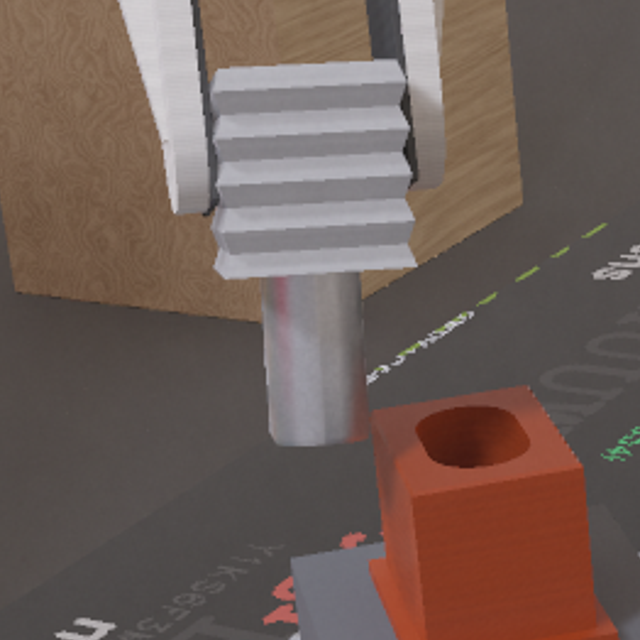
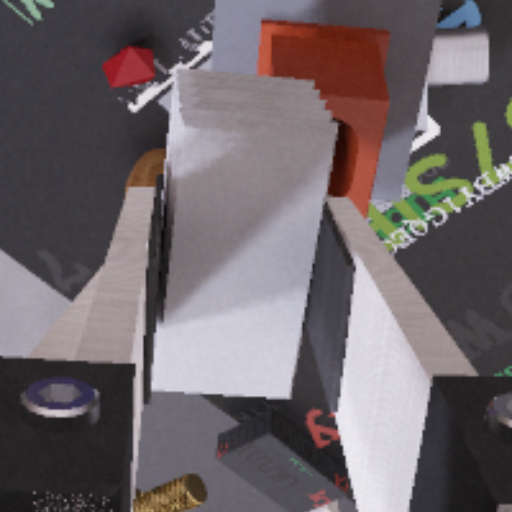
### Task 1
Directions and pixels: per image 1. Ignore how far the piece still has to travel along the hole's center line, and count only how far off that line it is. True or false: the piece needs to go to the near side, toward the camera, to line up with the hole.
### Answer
False

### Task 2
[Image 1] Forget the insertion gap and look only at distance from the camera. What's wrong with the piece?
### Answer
Too close to the camera.

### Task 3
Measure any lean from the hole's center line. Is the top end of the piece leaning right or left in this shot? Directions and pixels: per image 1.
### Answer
Right.

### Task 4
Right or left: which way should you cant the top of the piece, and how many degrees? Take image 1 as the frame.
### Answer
Left, 2.8 degrees

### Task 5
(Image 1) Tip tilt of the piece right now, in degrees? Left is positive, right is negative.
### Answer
+2.8°

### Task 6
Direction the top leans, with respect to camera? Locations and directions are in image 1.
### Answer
Away from the camera.

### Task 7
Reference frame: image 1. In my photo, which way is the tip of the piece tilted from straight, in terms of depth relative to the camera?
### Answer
Toward the camera

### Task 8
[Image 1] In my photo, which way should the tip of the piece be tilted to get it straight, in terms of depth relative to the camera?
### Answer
Away from the camera

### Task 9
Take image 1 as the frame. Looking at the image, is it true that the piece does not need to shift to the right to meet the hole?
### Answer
No

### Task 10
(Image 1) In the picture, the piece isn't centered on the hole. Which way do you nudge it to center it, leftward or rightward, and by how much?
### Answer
Rightward, 18 mm

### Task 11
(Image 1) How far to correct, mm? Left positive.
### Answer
-18 mm
